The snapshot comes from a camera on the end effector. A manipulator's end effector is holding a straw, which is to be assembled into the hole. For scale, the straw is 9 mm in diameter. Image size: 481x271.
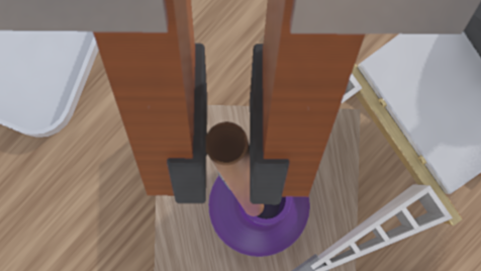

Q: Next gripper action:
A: Tilt the straw's rear end 5 degrees right, pivoting on its tip. Shift the straw 0.67 cm right and 0.38 cm up in the image. Then guide it straight in.
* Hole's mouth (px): [266, 199]
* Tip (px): [253, 206]
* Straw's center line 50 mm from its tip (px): [249, 196]
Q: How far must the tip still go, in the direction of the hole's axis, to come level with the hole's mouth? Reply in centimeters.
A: Unclear from nearly end-on: probably 0.00 to 1.90 cm. A side view would settle it.
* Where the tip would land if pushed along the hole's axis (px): [252, 207]
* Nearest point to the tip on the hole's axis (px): [268, 198]
